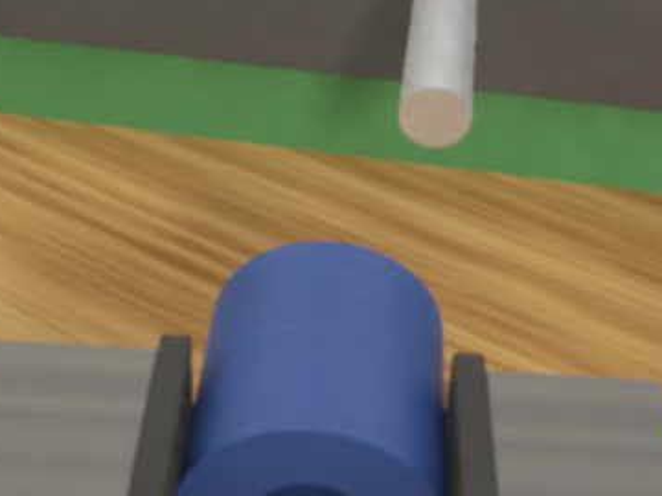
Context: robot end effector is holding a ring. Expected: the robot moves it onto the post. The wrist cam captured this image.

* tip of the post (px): (434, 117)
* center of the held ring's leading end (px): (327, 328)
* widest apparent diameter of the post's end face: 73 px
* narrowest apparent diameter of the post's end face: 60 px
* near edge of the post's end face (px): (439, 87)
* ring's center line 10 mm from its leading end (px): (316, 447)
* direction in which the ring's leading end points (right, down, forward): [0.08, -0.50, 0.86]
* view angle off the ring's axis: 42.2 degrees
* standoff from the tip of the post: 0.0287 m
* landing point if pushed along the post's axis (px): (369, 89)
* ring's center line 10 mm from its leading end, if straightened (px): (306, 449)
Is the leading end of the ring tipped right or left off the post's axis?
left
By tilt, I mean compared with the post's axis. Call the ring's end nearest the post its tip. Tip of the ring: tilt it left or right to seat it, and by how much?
Right by 3.4°
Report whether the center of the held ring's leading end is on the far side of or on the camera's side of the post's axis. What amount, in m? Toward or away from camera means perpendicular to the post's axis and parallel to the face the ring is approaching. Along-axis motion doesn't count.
camera's side, 0.0019 m
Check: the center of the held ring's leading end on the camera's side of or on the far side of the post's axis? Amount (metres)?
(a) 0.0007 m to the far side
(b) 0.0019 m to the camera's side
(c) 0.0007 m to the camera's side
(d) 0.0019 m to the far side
b
